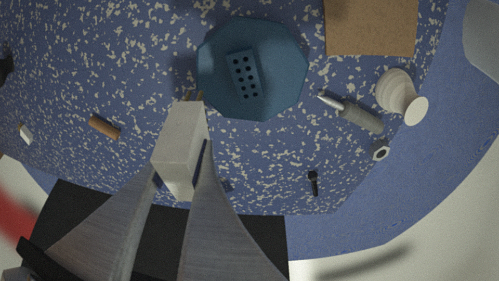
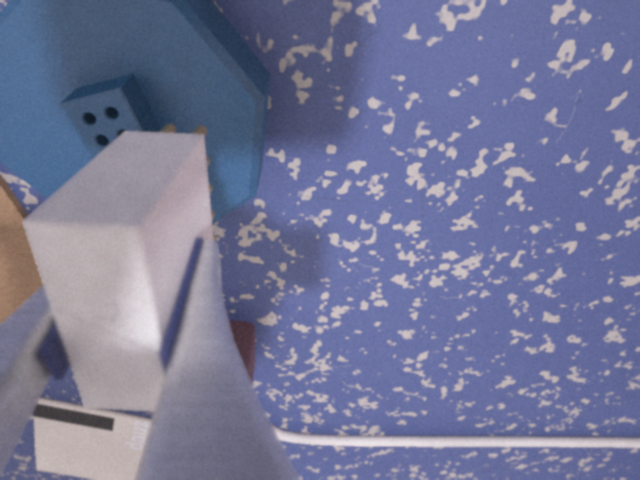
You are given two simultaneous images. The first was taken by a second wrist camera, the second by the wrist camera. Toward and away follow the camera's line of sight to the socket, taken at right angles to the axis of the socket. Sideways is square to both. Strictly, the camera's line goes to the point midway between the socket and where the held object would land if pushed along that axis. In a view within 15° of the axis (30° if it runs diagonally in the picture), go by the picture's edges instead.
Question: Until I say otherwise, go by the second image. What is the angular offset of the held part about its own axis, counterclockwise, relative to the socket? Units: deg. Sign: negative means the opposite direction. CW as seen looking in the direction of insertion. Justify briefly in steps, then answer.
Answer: Across its leading end, its midline runs from (172, 186) to (212, 188)
Matched to the socket, that would run from (173, 191) to (210, 183)
So it's rolled about 16° clockwise
=> -16
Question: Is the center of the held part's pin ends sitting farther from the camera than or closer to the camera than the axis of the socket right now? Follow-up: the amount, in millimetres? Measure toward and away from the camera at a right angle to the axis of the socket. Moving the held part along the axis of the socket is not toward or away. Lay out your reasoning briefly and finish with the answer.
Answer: The second image: leading end at (192, 187), socket at (124, 159)
The first image: leading end at (198, 111), socket at (245, 78)
Let g be the gap along the axis, d the offset away from the second image's camera, and s the offset to the right in the second image
s ≈ 13.2 mm
In the second image it looks -2.2 mm out along the axis: 0.59 g + 0.8 d - 0.08 s = -2.2
In the first image it looks 15.0 mm out along the axis: 0.39 g - 0.79 d - 0.47 s = 15.0
Solving: g = 20.6 mm, d = -16.7 mm
=> 16.7 mm closer
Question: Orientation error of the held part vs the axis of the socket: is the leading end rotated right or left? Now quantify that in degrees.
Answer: 5° right
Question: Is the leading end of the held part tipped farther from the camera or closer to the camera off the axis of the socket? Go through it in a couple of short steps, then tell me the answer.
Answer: If it were straight, the held part would be seen about 35° from end-on
It's seen about 30° from end-on
Its tail end leans 35 - 30 = 5° closer to the camera, so its leading end points farther from the camera
=> Farther
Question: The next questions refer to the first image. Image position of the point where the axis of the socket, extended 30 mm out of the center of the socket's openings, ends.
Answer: (243, 110)
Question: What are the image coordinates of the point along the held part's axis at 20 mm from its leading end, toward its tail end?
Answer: (189, 146)
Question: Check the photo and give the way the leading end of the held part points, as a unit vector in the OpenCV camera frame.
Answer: [-0.01, -0.75, 0.66]
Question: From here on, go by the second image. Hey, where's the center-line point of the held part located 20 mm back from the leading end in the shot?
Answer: (155, 249)
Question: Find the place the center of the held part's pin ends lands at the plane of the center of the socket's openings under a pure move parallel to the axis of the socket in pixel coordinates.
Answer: (214, 133)
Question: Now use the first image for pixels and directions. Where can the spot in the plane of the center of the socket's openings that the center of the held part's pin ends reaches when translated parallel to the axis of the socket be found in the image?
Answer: (207, 90)
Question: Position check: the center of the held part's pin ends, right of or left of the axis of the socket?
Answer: Left
